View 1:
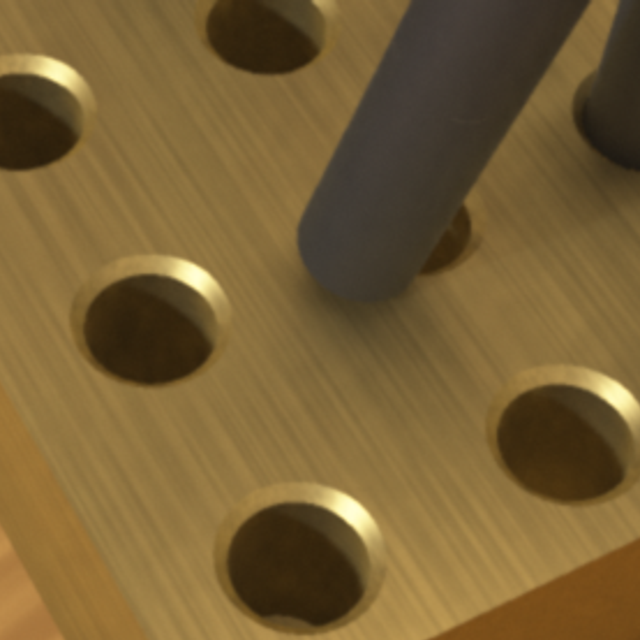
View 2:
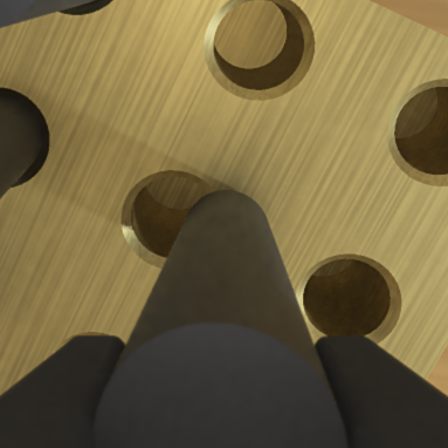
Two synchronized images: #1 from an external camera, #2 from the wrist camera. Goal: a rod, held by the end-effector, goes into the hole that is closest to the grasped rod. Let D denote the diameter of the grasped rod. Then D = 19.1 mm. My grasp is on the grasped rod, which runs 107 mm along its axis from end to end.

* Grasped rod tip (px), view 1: (358, 245)
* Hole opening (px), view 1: (408, 214)
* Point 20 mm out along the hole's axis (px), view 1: (427, 124)
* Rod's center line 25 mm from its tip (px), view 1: (414, 149)
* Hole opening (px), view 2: (172, 220)
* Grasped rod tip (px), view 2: (226, 233)
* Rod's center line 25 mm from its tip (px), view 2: (225, 253)
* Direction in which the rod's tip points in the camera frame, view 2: [0.12, 0.04, 0.99]
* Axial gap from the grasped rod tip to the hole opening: 3.3 mm
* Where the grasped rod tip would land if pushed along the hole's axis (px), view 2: (226, 227)
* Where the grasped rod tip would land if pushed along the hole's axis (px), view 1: (356, 259)
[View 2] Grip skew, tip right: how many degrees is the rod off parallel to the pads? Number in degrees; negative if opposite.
2
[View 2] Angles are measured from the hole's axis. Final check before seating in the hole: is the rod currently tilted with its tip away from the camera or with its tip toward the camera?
It is tilted with its tip 12° away from the camera.
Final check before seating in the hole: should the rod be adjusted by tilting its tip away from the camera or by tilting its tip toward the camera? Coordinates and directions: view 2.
It should be adjusted by tilting its tip 12° toward the camera.
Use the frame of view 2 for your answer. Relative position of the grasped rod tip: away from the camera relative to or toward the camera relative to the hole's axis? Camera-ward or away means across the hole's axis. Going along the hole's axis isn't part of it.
Away
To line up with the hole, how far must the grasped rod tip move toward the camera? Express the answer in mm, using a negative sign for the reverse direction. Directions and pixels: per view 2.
1.1
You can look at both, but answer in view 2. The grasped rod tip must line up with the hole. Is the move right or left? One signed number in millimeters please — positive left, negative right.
12.1
